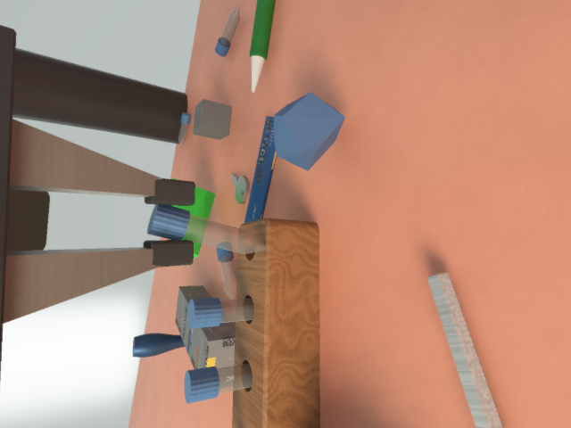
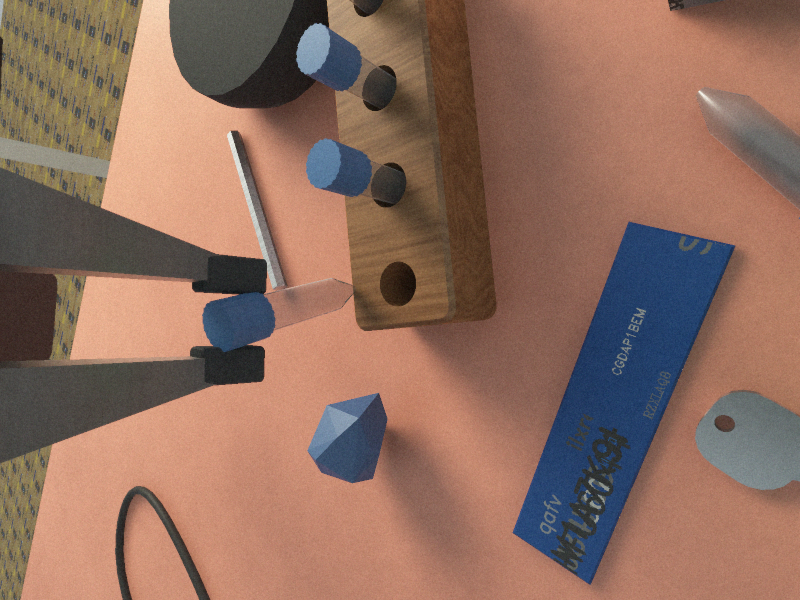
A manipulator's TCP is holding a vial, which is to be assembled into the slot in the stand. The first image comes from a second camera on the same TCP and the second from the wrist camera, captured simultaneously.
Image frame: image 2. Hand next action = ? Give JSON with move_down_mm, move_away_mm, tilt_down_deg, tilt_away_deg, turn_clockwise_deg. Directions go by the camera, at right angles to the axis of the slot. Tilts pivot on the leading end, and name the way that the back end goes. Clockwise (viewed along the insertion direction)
{"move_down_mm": -1.8, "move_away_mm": -16.8, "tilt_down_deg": -12, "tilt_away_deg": 0, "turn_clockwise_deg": 0}
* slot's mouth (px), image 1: (250, 246)
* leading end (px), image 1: (264, 247)
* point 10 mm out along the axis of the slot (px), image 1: (230, 246)
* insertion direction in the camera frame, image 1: [0.87, 0.08, 0.49]
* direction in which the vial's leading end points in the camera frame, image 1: [0.83, 0.28, 0.48]
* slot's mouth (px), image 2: (397, 284)
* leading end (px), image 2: (352, 288)
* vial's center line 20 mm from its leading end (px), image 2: (304, 302)
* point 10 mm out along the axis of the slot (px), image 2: (375, 283)
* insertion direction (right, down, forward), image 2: [0.59, -0.01, 0.81]
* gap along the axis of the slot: 0.4 mm
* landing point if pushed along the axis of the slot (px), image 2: (353, 288)
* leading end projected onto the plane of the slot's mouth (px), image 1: (265, 247)
